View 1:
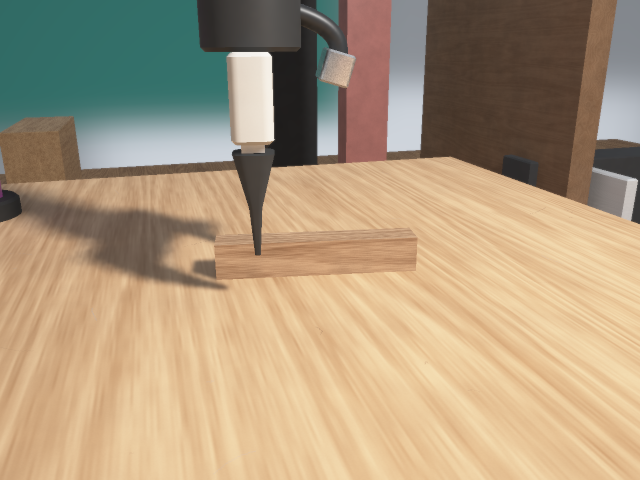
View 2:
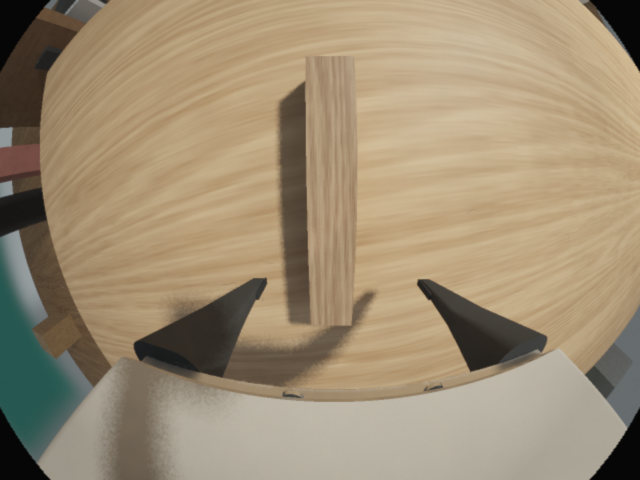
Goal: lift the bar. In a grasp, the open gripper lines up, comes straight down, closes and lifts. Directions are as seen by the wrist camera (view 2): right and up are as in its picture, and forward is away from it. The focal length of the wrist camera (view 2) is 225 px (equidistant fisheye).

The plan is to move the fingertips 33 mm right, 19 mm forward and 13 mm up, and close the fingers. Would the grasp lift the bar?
No
